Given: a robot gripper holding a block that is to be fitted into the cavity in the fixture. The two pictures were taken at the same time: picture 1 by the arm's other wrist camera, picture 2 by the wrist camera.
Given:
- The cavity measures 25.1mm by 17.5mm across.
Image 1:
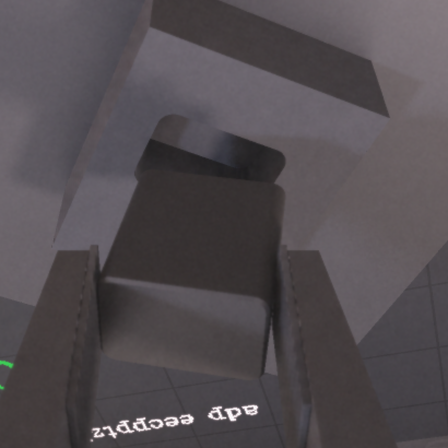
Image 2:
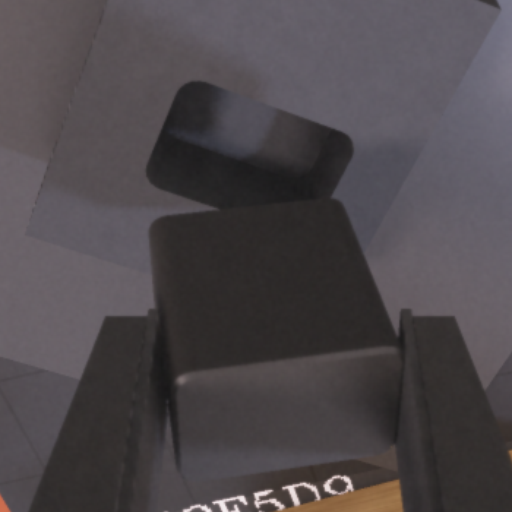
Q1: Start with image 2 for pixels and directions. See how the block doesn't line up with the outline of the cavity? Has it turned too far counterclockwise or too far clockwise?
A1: counterclockwise

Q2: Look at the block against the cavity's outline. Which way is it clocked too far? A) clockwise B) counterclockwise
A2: B

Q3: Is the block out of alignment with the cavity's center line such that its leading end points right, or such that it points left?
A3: left

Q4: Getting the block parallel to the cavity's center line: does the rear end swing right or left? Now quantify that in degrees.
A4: left, 10°

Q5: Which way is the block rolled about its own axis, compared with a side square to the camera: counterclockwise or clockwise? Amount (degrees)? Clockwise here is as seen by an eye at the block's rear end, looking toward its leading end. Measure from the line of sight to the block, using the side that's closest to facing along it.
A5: clockwise, 11°

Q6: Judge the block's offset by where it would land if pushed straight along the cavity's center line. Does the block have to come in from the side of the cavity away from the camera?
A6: Yes

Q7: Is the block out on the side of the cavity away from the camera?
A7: Yes

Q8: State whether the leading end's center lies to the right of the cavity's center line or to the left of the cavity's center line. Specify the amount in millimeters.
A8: left, 0.1 mm

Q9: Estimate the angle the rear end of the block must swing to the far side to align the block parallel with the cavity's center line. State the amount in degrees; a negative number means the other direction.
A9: -3

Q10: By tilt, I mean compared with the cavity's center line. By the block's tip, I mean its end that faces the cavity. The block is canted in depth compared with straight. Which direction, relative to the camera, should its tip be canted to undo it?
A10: Away from the camera

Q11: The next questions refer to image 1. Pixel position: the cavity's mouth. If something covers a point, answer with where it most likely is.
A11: x=209, y=168

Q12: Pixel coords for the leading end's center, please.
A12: x=211, y=214

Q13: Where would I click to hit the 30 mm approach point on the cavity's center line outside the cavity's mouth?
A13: x=210, y=289

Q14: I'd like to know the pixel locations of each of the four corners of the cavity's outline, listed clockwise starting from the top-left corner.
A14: x=164, y=109, x=291, y=155, x=250, y=220, x=129, y=180

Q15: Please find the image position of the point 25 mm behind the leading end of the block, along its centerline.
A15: x=182, y=324

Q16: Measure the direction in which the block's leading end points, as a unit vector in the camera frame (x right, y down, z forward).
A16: [0.19, -0.54, 0.82]

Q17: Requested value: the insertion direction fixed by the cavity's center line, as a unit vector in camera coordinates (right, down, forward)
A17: [0.02, -0.60, 0.80]

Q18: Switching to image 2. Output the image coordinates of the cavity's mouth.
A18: x=249, y=160

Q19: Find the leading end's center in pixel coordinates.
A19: x=248, y=257

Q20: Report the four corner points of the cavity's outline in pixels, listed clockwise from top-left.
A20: x=184, y=74, x=361, y=138, x=308, y=239, x=139, y=182

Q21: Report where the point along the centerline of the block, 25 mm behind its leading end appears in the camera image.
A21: x=287, y=408

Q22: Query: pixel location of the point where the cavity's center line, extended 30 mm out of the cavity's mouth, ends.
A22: x=248, y=299

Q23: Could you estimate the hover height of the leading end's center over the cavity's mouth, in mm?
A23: 16.9 mm

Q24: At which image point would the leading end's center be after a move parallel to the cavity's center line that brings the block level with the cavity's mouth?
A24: x=248, y=184

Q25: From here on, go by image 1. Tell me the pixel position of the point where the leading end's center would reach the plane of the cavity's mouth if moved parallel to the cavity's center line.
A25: x=210, y=152
